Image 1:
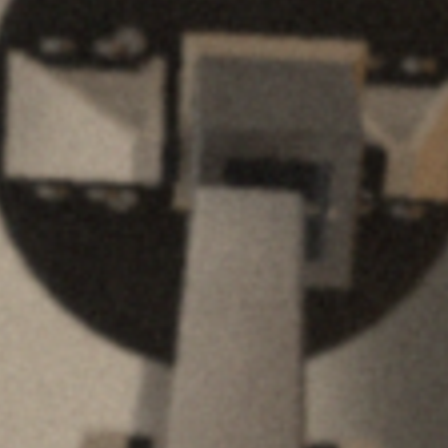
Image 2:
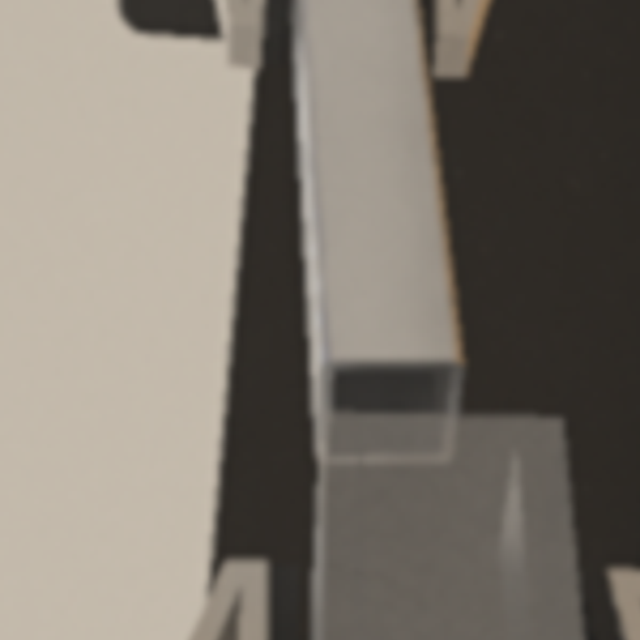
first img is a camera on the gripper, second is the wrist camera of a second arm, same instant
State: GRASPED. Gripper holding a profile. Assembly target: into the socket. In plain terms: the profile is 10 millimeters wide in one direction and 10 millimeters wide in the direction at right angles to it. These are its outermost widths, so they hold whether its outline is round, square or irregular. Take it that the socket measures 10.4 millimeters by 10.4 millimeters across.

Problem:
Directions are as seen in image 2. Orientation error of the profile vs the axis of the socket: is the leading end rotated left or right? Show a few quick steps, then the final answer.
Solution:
Leading end at (388, 413)
50 mm back along its center line: (354, 16)
If it were straight, that would be at (378, 3)
The difference has a component of 24.5 px left
At about 11.56 px/mm, that's 24.5 / 11.56 = 2.1 mm
Its tail end leans asin(2.1 / 50) = 2° that way, so its leading end points right
=> Right
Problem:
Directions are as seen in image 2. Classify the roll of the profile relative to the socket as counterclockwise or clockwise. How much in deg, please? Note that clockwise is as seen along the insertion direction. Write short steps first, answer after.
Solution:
Across its leading end, its midline runs from (318, 413) to (457, 413)
Matched to the socket, that would run from (318, 413) to (457, 413)
So it's rolled about 0°
=> 0°
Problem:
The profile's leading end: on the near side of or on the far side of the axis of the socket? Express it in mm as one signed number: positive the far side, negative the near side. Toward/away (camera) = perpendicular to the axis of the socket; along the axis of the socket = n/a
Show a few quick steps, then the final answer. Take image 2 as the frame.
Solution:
Image 2: leading end at (388, 413), socket at (433, 492)
Image 1: leading end at (246, 240), socket at (275, 210)
Let g be the gap along the axis, d the offset away from image 2's camera, and s the offset to the right in image 2
s ≈ -3.0 mm
In image 2 it looks 5.8 mm out along the axis: 0.73 g - 0.68 d - 0.01 s = 5.8
In image 1 it looks 2.6 mm out along the axis: 0.39 g - 0.89 d + 0.23 s = 2.6
Solving: g = 7.5 mm, d = -0.4 mm
=> -0.4
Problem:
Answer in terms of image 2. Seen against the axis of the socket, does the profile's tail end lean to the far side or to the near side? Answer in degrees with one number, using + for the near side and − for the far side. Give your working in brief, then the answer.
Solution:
Leading end at (388, 413)
50 mm back along its center line: (354, 16)
If it were straight, that would be at (378, 3)
The difference has a component of 10.7 px to the far side
At about 9.9 px/mm, that's 10.7 / 9.9 = 1.1 mm
Its tail end leans asin(1.1 / 50) = 1° that way, so its leading end points to the near side
=> -1
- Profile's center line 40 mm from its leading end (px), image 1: (235, 438)
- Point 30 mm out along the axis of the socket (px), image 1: (286, 349)
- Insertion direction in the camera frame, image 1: [0.04, -0.50, 0.87]
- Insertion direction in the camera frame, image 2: [-0.02, 0.77, -0.63]
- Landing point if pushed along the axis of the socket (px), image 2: (390, 490)
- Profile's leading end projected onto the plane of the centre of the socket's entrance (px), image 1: (244, 209)
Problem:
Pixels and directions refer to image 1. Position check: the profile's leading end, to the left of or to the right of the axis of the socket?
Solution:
Left
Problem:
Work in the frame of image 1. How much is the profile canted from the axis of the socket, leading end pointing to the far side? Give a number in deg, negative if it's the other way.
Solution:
2
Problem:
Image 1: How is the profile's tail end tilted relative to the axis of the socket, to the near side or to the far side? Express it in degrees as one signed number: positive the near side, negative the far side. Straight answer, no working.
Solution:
2
